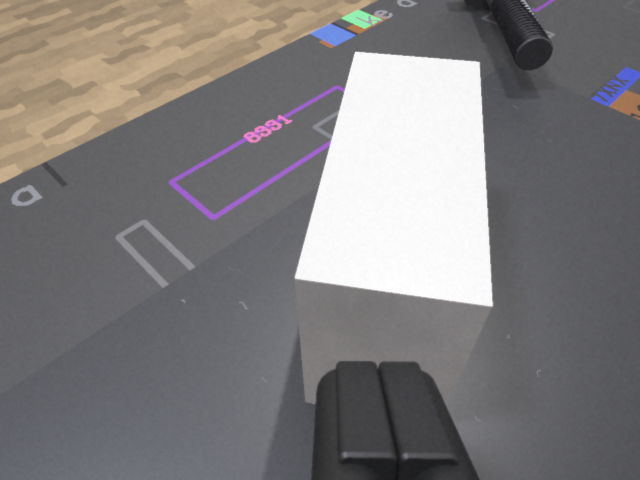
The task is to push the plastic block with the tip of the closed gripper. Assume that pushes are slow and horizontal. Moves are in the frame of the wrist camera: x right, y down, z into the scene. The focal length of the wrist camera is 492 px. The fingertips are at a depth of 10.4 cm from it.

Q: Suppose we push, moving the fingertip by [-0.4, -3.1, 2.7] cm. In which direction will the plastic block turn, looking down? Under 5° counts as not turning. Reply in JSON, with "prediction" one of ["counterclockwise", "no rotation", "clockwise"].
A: {"prediction": "clockwise"}

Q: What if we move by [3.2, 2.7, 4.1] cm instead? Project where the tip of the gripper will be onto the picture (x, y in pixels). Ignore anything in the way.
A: [470, 451]

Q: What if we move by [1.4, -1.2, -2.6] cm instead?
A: [486, 392]

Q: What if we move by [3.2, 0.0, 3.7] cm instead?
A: [474, 365]
